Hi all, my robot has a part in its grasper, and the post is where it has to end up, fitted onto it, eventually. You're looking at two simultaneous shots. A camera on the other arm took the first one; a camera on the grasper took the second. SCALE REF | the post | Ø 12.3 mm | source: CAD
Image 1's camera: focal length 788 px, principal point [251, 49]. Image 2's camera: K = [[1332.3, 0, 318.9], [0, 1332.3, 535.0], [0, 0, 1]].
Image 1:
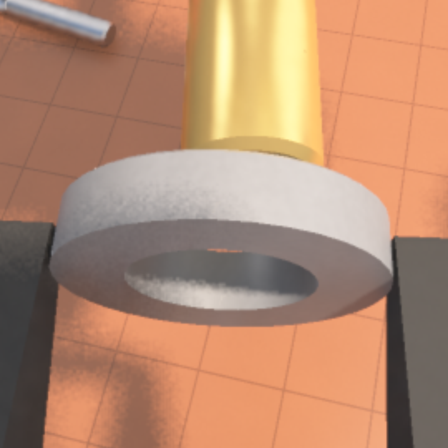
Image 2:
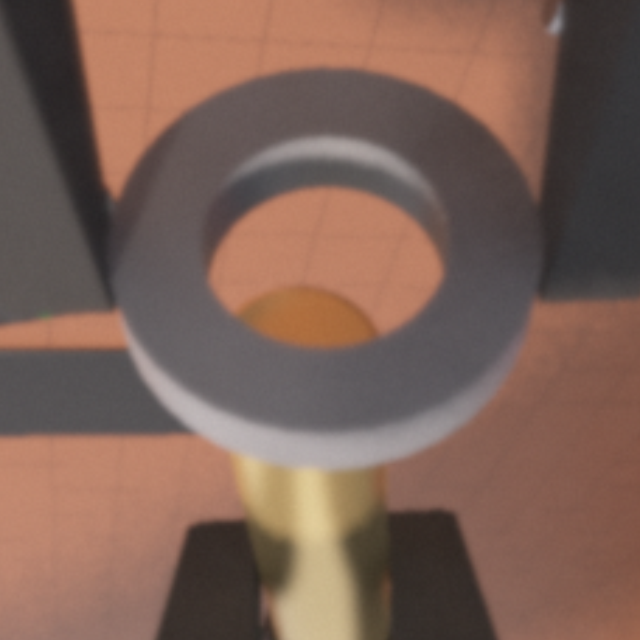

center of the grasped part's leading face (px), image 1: [224, 220]
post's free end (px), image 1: [251, 176]
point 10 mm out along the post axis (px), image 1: [251, 296]
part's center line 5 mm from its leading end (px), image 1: [221, 277]
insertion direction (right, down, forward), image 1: [0.00, -0.85, 0.53]
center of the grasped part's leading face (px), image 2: [325, 285]
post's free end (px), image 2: [295, 353]
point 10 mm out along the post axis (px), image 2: [284, 269]
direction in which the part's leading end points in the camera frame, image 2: [0.02, 0.38, 0.93]
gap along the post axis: 2 mm
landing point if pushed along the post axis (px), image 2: [327, 305]
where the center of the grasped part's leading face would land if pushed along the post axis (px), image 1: [225, 193]

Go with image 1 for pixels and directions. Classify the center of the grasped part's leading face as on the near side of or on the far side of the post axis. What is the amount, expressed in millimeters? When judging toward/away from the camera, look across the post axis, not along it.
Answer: 4 mm to the far side

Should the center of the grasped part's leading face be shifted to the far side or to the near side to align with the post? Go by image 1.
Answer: near side

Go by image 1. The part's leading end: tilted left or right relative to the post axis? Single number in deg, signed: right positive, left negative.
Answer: +2

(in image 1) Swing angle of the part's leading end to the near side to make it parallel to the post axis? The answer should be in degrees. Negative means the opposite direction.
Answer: +1

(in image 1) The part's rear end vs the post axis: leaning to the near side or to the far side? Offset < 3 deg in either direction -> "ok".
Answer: ok

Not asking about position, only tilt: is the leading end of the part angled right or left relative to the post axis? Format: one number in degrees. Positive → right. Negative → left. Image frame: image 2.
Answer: -2
